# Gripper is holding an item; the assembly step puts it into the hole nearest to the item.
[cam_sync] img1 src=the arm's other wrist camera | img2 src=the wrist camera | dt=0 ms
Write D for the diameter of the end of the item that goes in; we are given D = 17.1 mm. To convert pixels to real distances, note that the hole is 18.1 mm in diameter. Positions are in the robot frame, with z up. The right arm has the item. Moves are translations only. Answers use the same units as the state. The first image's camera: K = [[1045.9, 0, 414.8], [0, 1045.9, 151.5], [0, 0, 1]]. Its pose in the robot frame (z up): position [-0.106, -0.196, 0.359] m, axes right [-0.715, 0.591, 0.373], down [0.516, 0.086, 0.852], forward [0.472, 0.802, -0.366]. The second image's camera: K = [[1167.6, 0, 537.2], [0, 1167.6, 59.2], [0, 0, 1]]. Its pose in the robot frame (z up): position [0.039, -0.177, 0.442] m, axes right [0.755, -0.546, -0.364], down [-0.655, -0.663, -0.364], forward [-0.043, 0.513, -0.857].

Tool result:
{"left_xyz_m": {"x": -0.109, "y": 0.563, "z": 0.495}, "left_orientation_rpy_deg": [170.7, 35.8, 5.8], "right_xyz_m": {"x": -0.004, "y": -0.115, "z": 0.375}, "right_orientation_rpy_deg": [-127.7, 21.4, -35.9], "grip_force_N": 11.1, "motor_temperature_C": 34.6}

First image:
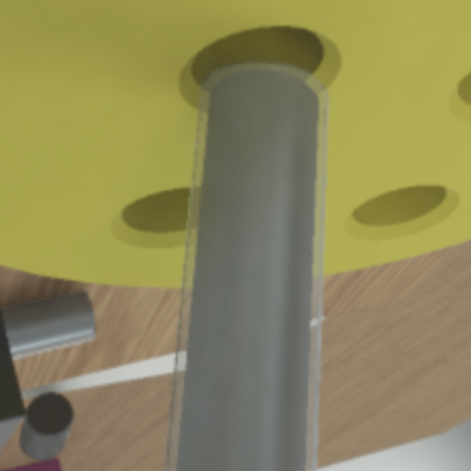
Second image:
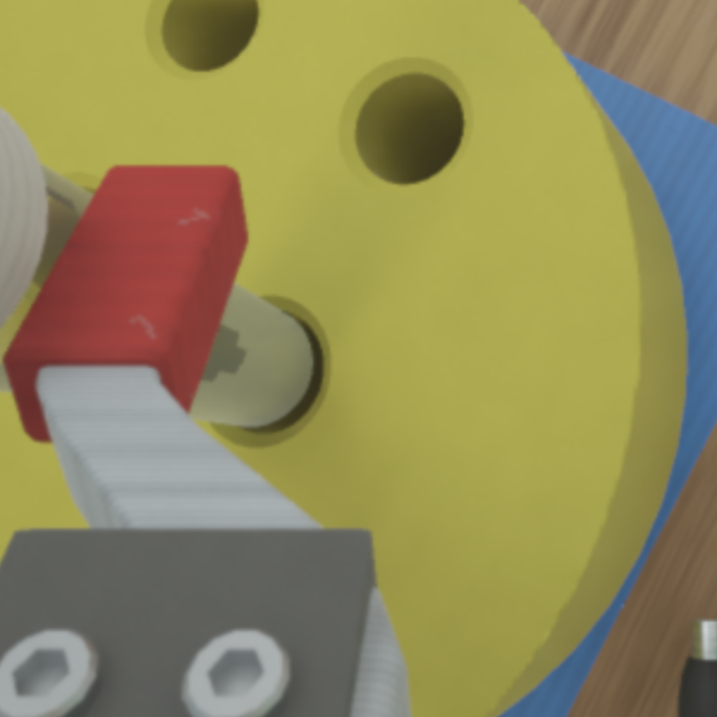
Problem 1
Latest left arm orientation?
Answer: [170.7, 35.8, 5.8]
